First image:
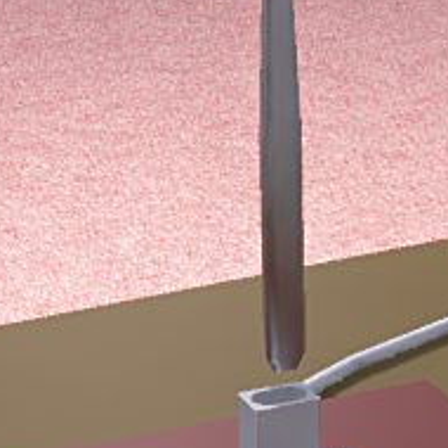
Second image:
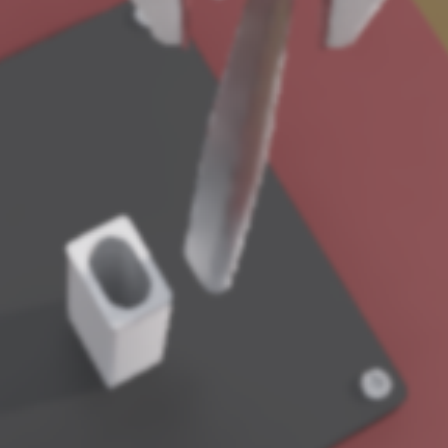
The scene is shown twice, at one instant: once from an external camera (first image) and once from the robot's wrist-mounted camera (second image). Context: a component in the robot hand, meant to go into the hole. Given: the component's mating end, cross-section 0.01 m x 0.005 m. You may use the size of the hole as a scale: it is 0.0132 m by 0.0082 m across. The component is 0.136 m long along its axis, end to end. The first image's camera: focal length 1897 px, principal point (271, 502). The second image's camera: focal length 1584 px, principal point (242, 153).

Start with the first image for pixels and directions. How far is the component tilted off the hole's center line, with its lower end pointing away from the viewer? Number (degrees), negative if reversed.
0
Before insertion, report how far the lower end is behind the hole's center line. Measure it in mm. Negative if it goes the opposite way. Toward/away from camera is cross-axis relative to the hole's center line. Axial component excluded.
14
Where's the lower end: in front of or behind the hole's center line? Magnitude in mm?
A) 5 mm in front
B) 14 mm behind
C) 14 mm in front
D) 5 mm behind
B
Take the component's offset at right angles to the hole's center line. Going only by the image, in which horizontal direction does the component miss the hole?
Rightward
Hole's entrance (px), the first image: (278, 395)
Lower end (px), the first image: (285, 368)
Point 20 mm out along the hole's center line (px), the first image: (277, 312)
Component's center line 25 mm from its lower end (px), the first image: (283, 265)
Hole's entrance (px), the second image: (119, 272)
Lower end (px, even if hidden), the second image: (206, 271)
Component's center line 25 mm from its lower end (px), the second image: (218, 220)
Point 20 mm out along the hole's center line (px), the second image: (122, 231)
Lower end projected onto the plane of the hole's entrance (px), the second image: (206, 273)
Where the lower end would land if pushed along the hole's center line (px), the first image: (285, 371)
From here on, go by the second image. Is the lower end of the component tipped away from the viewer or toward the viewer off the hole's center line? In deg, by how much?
0°
